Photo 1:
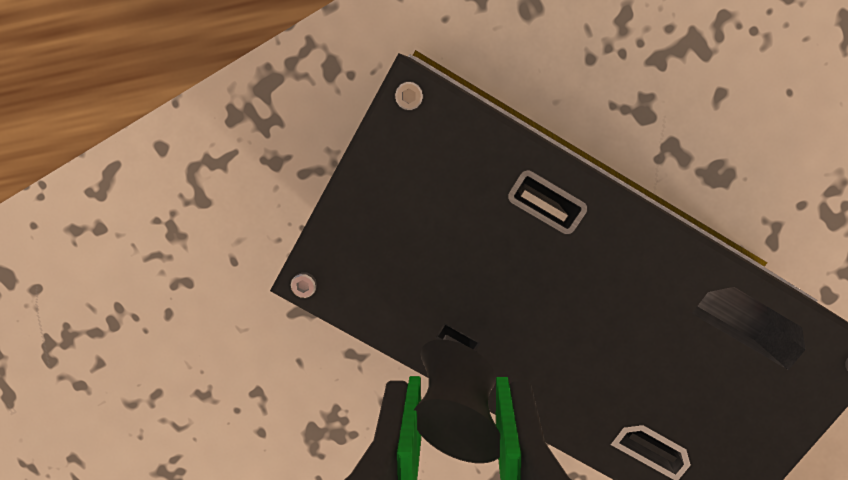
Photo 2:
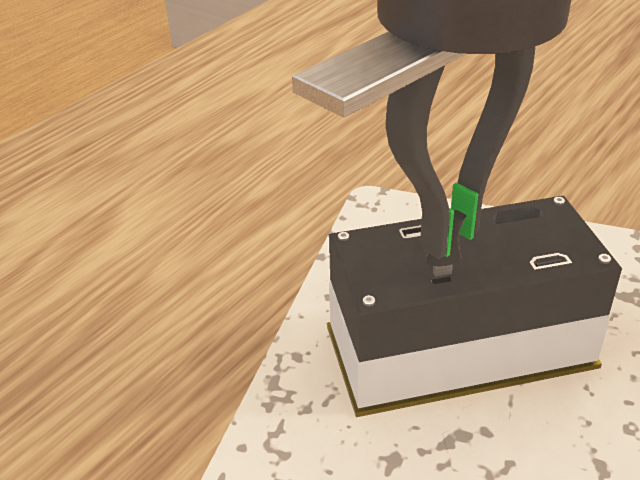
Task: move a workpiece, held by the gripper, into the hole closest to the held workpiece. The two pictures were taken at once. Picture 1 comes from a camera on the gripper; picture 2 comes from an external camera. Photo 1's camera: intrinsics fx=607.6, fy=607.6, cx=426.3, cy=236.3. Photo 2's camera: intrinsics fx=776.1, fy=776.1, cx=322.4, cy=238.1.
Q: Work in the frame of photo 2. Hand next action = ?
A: It's lined up and straight, so guide it straight in.

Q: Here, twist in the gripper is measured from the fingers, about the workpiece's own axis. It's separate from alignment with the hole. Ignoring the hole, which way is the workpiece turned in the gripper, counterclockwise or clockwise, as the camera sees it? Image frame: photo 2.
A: It's turned clockwise in the gripper.

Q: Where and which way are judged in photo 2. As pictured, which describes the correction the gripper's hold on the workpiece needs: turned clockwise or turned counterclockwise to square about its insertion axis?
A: It needs to be turned counterclockwise.

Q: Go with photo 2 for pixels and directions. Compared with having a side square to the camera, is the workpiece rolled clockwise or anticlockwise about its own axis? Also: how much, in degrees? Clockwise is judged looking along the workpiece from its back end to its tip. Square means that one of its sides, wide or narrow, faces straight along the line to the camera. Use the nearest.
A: 22.8 degrees anticlockwise
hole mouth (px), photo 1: (457, 340)
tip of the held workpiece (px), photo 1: (458, 348)
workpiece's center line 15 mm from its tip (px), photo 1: (458, 386)
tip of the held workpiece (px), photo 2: (442, 273)
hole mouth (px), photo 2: (441, 279)
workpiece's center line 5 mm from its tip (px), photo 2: (443, 264)
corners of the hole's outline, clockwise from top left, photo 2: (431, 278), (449, 275), (451, 280), (433, 283)
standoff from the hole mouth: 3.5 mm
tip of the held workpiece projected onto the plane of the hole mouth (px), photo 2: (441, 279)
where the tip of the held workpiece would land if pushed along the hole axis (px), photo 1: (458, 340)

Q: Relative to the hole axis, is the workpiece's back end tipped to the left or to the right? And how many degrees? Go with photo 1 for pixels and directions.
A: 0.0 degrees

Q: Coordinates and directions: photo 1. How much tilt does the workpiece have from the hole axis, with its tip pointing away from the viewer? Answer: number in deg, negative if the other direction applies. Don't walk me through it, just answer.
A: 0.0
